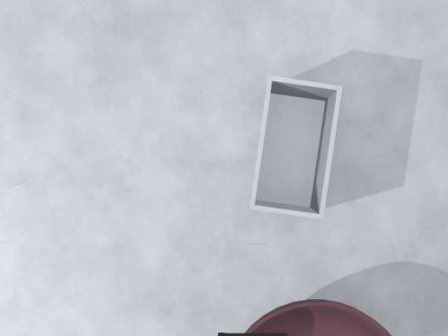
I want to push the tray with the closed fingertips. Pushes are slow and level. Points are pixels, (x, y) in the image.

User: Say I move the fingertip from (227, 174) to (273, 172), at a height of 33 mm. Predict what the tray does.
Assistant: It slides, and turns counterclockwise by about 20° (seen from above).

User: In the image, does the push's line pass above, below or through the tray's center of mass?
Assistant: Below it

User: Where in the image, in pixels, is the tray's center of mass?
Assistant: (291, 149)

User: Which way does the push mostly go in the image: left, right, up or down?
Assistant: right
